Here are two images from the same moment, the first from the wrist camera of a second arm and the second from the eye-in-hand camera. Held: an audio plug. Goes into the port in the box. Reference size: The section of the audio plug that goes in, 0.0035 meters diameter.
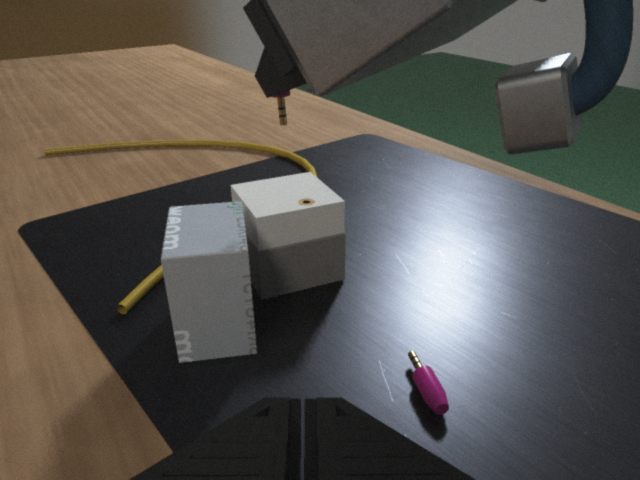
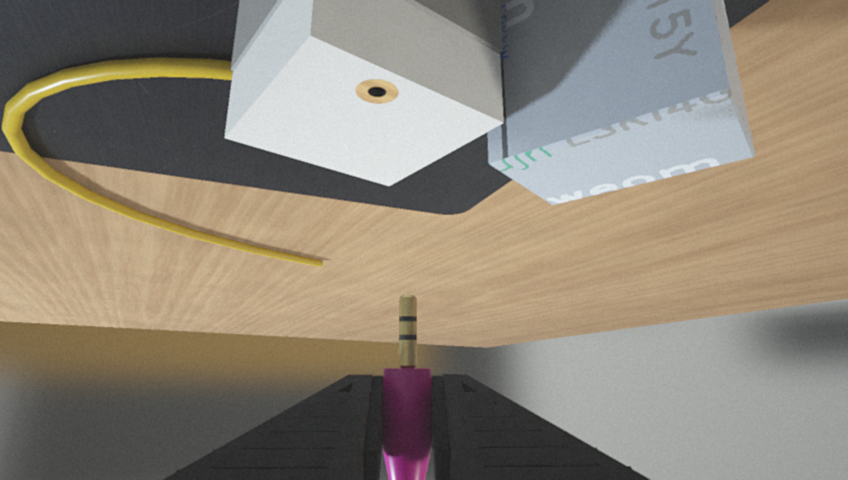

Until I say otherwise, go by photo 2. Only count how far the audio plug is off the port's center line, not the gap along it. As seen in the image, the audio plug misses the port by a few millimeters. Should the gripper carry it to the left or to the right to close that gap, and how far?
To the left, 7 mm

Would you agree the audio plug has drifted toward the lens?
No

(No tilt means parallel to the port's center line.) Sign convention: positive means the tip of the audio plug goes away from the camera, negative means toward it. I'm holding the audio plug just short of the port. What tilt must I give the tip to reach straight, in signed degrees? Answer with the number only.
4
